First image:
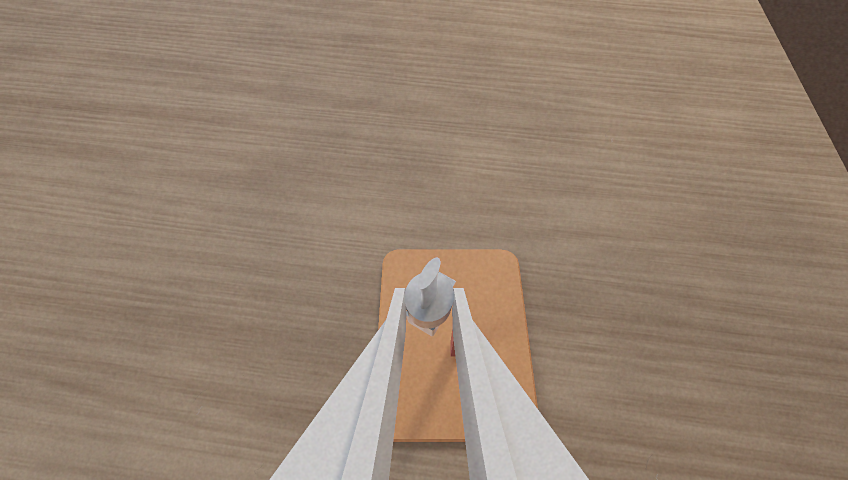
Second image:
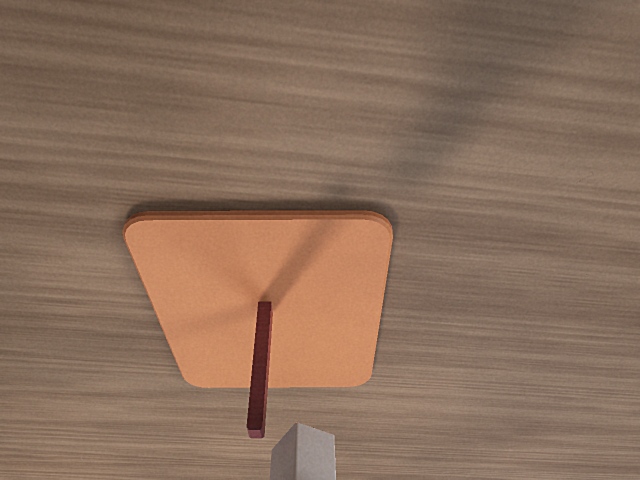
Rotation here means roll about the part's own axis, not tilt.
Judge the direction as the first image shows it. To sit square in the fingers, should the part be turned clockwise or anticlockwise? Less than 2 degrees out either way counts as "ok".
Anticlockwise
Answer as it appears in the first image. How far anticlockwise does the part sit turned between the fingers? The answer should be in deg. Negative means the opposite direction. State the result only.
-30
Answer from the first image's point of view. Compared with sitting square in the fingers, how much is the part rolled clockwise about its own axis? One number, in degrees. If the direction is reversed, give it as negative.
30
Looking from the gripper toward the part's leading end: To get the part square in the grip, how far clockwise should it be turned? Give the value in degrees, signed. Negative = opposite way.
-30
